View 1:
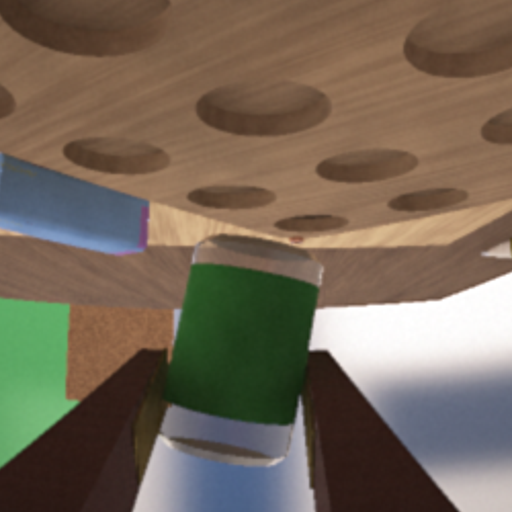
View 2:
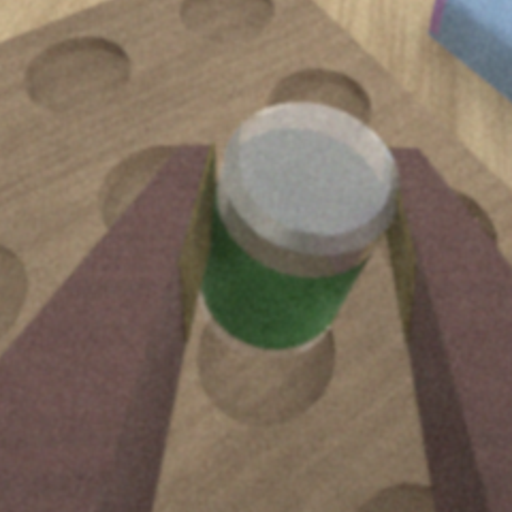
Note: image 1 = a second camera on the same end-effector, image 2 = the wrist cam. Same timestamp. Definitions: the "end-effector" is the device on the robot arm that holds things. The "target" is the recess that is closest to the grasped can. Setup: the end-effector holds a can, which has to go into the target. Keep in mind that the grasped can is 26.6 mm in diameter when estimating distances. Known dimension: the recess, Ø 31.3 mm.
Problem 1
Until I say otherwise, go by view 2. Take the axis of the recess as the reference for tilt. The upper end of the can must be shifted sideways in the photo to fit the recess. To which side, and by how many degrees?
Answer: Left, 10.8°
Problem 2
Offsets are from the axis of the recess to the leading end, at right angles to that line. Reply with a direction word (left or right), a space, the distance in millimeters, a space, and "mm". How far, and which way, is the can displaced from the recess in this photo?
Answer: right 1 mm
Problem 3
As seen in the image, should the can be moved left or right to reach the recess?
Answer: Left
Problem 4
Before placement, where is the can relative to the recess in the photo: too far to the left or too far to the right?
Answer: It's too far to the right.
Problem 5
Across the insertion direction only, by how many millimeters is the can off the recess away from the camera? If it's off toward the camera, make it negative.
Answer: -1 mm
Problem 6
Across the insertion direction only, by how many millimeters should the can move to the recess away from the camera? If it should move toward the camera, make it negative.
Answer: +1 mm
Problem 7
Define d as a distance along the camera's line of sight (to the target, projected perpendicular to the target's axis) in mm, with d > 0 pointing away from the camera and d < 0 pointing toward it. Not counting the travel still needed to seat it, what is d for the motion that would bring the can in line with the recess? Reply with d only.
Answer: 1
